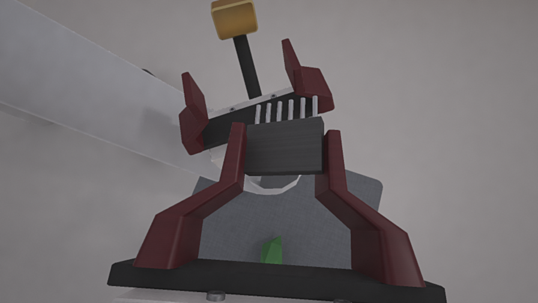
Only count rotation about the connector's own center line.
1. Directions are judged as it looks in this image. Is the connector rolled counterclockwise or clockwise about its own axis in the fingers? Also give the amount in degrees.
25° counterclockwise
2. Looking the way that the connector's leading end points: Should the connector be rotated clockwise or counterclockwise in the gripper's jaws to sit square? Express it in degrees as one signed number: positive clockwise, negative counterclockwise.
25
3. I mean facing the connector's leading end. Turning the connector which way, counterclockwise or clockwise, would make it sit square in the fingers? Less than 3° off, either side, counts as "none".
counterclockwise
